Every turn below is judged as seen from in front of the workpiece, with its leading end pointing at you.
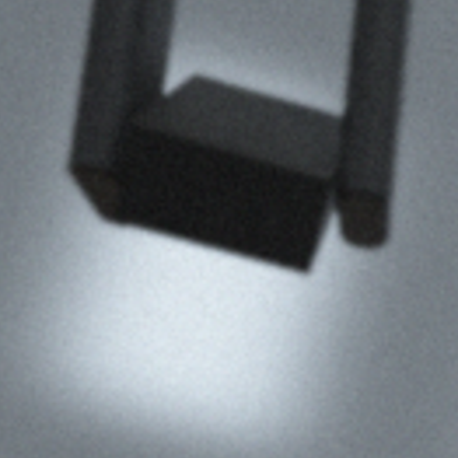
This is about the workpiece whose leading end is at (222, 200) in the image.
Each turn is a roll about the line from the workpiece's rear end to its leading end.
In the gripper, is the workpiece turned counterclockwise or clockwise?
Clockwise
